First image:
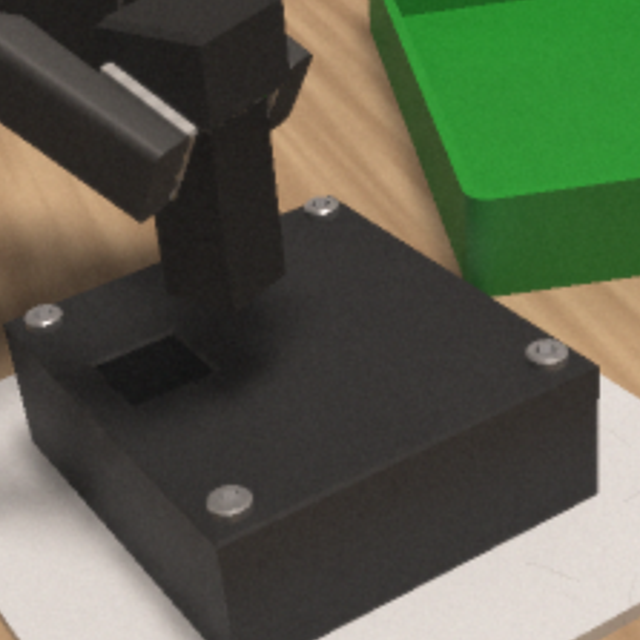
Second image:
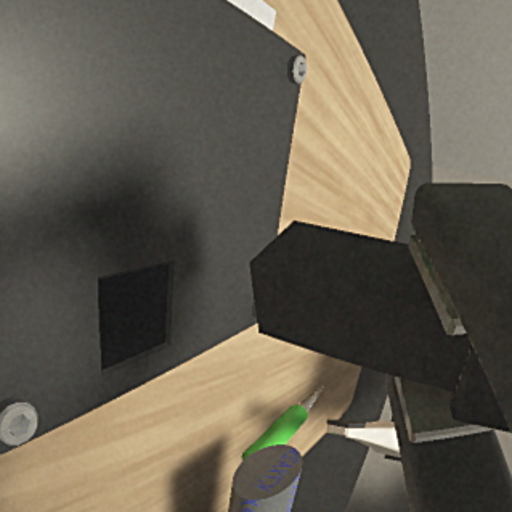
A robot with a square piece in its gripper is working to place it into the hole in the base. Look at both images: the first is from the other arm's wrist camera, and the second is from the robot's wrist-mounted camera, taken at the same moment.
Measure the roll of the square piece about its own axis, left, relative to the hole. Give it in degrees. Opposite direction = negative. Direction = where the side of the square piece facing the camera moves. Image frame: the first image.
-22

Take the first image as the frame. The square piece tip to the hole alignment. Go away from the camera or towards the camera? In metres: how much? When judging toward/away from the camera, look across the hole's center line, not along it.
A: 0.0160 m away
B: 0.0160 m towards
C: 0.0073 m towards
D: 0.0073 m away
D

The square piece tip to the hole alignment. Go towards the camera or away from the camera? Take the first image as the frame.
away
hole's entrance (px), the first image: [153, 366]
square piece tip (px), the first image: [226, 283]
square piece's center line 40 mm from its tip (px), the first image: [191, 24]
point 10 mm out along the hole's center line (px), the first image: [143, 312]
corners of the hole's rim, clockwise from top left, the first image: [92, 363], [171, 330], [215, 369], [133, 404]
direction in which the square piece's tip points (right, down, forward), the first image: [0.11, 0.81, 0.58]
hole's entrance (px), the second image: [138, 316]
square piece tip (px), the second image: [276, 275]
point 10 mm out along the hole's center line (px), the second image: [185, 339]
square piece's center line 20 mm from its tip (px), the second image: [406, 310]
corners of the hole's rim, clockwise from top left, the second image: [101, 280], [171, 264], [168, 343], [104, 371]
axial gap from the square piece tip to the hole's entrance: 0.0170 m
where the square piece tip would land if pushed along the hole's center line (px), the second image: [191, 250]
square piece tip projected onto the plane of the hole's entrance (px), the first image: [240, 377]

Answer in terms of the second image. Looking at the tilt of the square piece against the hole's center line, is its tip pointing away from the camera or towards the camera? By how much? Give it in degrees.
0°
